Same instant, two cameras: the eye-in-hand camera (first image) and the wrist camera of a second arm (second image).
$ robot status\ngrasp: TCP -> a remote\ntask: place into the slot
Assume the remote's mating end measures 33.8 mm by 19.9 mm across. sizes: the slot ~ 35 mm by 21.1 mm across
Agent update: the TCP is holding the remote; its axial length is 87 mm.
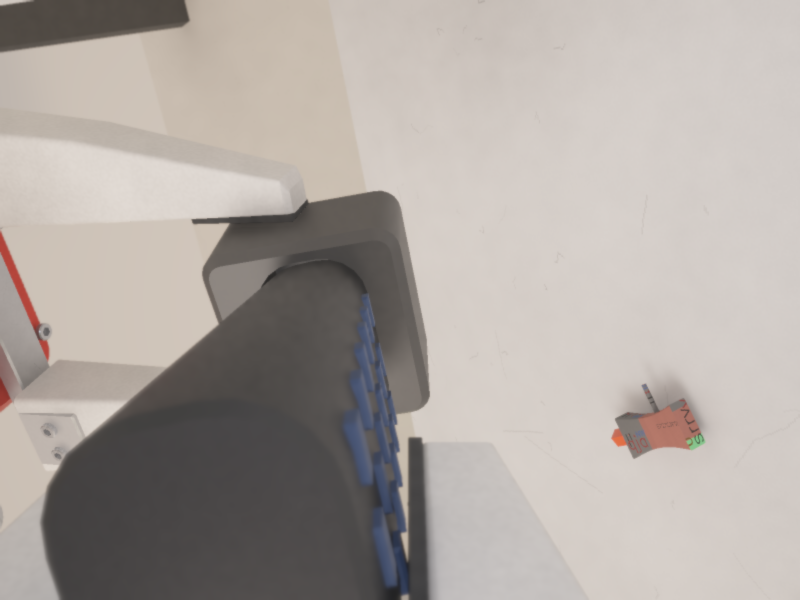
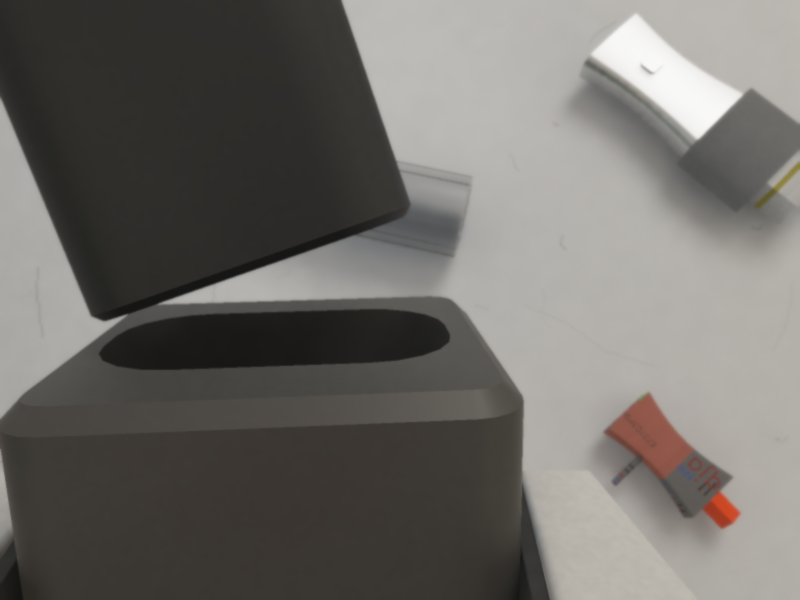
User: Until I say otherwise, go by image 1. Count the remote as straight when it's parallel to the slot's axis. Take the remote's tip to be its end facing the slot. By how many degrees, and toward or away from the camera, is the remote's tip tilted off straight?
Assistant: 18.6 degrees, away from the camera.
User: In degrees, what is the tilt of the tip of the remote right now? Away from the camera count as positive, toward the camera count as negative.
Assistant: +18.6°
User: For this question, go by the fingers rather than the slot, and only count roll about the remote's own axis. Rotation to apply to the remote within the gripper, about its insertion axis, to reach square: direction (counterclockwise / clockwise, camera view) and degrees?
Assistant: clockwise, 12.4°
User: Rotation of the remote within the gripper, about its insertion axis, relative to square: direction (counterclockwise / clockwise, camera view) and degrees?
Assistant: counterclockwise, 12.4°
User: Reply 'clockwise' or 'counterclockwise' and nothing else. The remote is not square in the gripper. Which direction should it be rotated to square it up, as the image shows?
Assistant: clockwise
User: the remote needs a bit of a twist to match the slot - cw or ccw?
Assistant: cw
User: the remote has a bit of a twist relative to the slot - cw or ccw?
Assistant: ccw
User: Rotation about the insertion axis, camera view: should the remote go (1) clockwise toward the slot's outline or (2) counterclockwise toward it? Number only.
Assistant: 1
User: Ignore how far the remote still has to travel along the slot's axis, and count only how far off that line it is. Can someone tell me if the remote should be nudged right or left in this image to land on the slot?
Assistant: It should be nudged left.
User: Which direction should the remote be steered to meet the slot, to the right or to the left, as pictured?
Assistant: It should be steered to the left.
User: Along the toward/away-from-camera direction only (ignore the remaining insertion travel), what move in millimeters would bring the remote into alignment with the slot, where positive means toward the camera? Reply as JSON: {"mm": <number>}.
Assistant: {"mm": -2.5}
